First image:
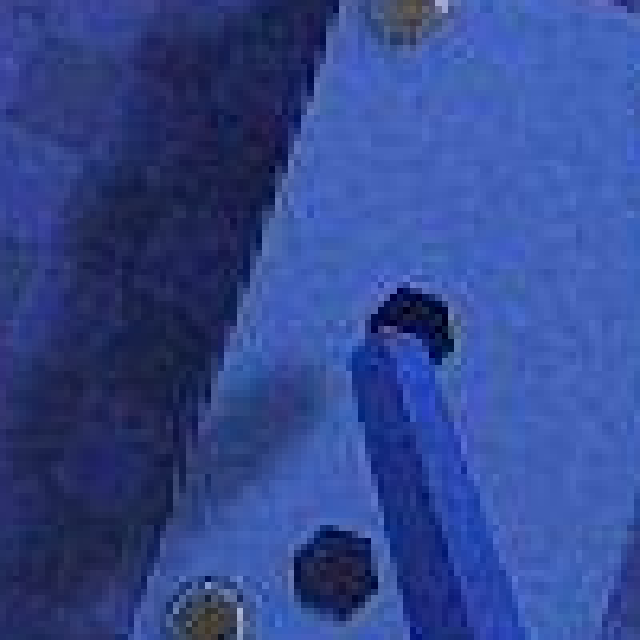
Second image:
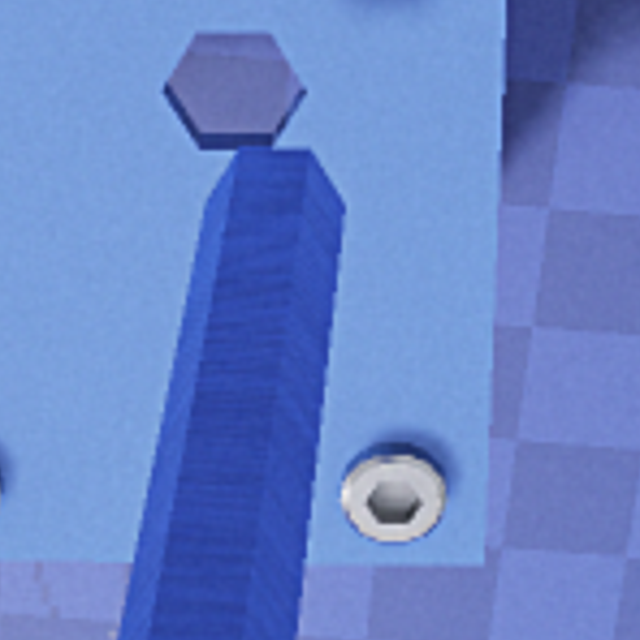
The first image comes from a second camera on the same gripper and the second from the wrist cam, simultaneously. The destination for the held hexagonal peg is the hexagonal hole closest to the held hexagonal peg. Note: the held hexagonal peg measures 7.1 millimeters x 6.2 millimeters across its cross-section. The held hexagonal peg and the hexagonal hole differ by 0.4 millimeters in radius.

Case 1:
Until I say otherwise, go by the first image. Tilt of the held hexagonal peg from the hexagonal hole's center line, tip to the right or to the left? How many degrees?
2 degrees left

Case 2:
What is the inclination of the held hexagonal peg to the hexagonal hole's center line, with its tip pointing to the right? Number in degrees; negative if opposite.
-2

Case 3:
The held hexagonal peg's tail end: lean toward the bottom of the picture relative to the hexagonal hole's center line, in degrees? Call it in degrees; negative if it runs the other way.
1

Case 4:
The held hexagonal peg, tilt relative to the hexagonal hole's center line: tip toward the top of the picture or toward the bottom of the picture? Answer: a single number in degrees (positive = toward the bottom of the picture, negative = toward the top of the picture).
-1

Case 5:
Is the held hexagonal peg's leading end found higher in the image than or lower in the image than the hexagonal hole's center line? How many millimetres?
0.9 mm higher

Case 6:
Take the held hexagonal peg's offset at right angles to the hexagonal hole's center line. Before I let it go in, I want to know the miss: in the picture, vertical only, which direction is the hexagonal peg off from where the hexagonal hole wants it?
Up
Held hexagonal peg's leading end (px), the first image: (389, 372)
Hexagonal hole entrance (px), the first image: (410, 334)
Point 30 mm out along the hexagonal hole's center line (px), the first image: (435, 451)
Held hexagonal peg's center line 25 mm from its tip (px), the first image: (422, 485)
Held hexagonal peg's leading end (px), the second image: (275, 203)
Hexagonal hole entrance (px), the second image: (234, 91)
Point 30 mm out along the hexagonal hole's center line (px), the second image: (207, 355)
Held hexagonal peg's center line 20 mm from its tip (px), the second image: (245, 395)
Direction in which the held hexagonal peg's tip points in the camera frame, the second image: [0.06, -0.57, 0.82]
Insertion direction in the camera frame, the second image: [0.02, -0.57, 0.82]
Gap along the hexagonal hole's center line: 13.7 mm
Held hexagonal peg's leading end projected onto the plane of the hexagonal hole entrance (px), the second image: (283, 92)
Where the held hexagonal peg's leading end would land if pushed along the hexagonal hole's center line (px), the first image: (381, 324)
